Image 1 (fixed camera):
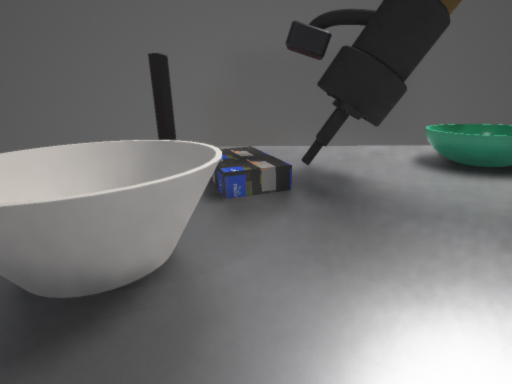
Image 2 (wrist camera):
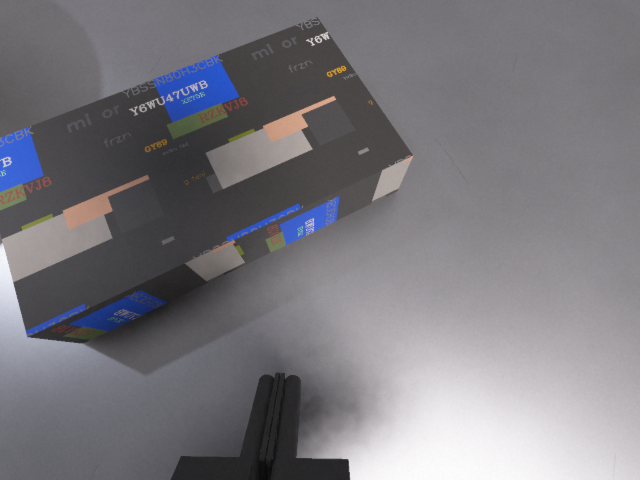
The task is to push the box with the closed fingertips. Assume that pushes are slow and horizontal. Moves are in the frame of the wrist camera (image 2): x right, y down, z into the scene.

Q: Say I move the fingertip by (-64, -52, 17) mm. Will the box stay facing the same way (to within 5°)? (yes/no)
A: no

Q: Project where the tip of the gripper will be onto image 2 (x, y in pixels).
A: (92, 210)
